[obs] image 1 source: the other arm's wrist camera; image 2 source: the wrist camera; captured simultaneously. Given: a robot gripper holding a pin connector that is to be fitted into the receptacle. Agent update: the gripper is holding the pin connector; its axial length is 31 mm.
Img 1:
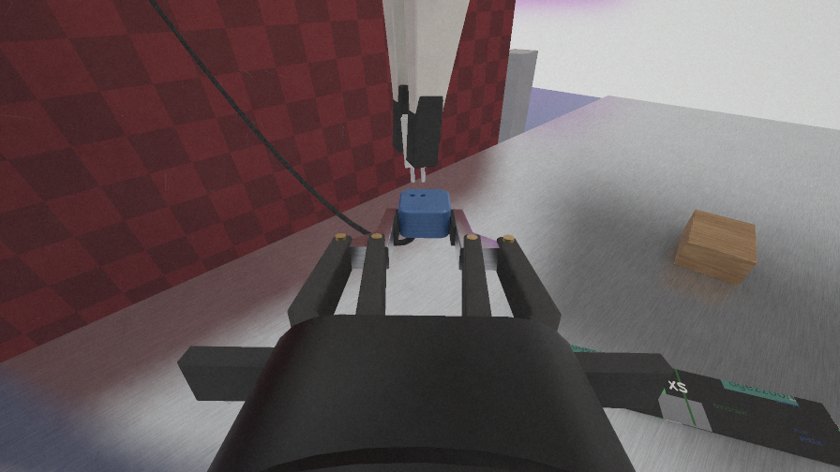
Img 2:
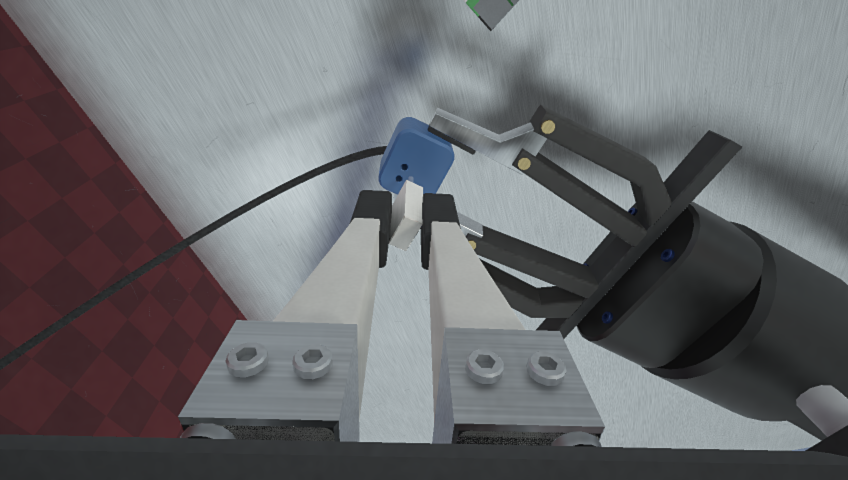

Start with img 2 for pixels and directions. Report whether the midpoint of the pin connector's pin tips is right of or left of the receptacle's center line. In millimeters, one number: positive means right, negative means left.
2.2

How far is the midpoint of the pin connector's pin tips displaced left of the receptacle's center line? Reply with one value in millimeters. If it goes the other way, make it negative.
-2.2

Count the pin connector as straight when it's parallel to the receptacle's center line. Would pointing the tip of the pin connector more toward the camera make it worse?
Yes

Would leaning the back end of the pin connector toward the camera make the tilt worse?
No

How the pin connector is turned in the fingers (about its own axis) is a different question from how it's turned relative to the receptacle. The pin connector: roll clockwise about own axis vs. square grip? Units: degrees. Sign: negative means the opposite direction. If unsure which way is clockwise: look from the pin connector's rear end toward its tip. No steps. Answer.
25

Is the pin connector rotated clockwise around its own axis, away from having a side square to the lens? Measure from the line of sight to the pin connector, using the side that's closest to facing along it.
Yes

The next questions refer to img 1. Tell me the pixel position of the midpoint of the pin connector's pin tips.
[418, 181]

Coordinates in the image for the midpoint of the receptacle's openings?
[417, 195]

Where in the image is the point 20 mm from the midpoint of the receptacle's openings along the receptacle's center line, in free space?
[417, 158]

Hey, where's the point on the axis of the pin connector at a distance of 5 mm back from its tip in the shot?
[417, 172]

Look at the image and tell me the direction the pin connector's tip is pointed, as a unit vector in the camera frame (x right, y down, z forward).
[0.05, 0.80, 0.60]

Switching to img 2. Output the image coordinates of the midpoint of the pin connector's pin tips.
[407, 184]

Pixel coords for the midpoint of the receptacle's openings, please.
[401, 173]

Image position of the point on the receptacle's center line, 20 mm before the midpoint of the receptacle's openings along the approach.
[401, 197]

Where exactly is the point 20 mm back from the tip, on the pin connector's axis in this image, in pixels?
[406, 213]

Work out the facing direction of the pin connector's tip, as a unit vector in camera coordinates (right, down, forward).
[-0.01, -0.57, 0.82]

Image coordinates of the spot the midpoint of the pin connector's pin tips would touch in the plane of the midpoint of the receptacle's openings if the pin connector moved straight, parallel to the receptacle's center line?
[407, 174]

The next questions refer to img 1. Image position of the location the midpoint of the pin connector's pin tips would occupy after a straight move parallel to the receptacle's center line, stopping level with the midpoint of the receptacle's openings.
[418, 197]
